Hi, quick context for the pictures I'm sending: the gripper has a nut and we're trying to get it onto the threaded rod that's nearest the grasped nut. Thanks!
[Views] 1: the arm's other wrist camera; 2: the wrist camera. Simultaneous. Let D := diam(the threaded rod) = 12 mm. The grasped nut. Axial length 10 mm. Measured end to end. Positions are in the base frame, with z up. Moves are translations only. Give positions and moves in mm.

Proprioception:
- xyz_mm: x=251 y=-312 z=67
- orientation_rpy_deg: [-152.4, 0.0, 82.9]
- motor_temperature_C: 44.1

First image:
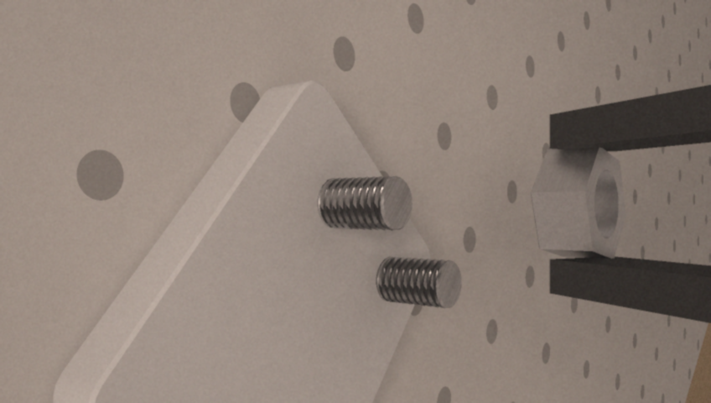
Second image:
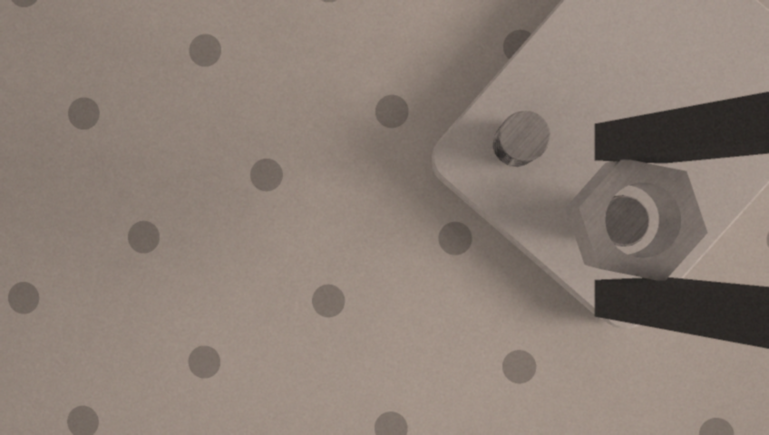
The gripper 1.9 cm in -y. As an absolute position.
x=251 y=-331 z=67
